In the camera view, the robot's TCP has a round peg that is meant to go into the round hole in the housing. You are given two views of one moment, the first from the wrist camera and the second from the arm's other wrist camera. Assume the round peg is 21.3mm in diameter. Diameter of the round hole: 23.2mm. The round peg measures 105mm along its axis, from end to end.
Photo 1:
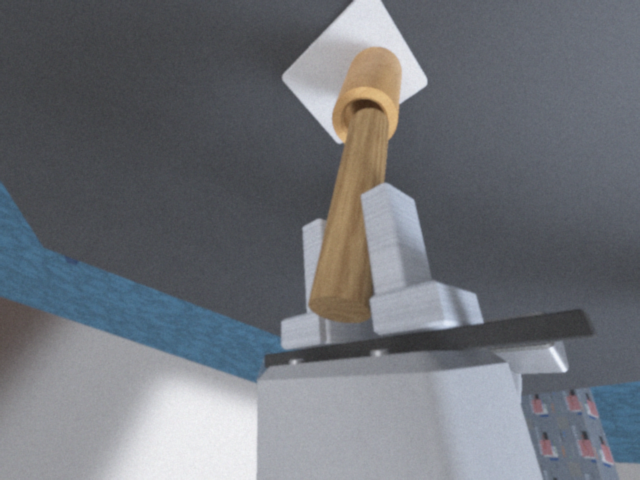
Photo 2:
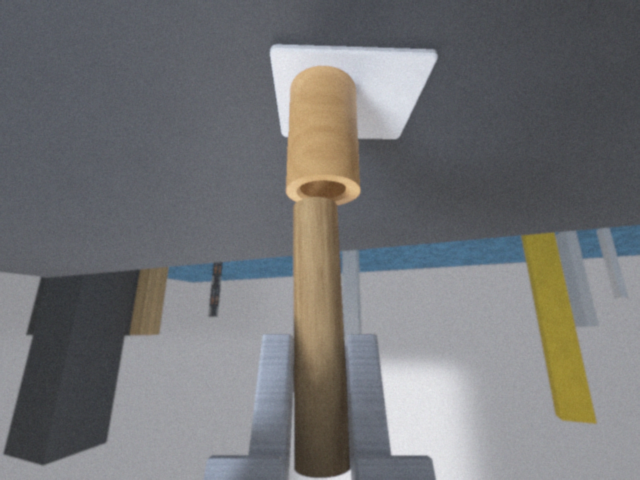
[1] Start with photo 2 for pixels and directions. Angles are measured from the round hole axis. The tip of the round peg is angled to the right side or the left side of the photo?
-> It is angled to the left side.
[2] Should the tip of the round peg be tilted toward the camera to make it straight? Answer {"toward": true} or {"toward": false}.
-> {"toward": true}
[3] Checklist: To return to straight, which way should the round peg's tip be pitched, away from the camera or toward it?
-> The tip should be pitched 4° toward the camera.
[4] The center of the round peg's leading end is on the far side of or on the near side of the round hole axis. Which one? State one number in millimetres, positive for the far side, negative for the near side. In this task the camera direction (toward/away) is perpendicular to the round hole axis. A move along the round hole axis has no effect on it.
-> -1.5
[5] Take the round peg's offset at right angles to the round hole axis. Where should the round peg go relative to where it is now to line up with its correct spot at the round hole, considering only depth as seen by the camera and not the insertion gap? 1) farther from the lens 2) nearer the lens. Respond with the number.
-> 1
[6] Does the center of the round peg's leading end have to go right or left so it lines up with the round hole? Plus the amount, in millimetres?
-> Right, 3.7 mm
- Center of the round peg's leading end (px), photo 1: (369, 127)
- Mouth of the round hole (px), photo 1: (363, 121)
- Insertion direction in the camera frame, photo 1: [0.21, -0.75, 0.62]
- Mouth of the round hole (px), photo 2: (323, 192)
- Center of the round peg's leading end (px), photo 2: (315, 207)
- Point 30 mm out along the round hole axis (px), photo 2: (323, 250)
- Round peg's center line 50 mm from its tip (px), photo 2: (318, 312)
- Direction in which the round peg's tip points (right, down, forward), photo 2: [-0.03, -0.94, 0.33]
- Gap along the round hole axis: 8.6 mm
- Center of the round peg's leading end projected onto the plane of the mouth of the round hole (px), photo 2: (315, 191)
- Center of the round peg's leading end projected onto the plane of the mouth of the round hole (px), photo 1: (370, 119)
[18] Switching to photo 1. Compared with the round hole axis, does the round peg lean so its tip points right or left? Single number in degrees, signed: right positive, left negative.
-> -2
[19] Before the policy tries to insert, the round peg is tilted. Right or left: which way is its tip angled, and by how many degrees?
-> Left, 2 degrees
